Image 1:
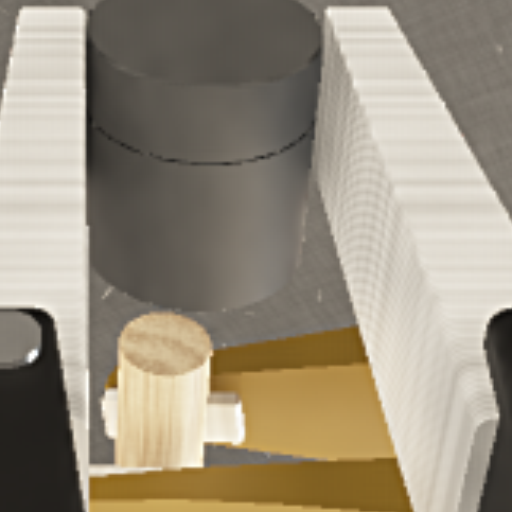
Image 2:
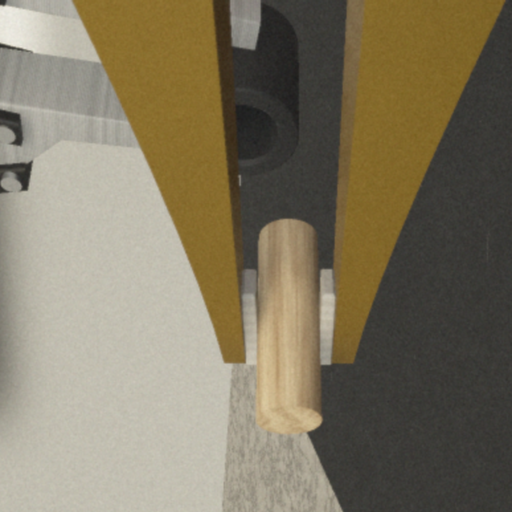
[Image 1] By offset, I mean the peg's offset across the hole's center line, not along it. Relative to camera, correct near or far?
Near
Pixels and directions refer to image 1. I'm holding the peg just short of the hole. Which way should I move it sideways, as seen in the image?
Right.
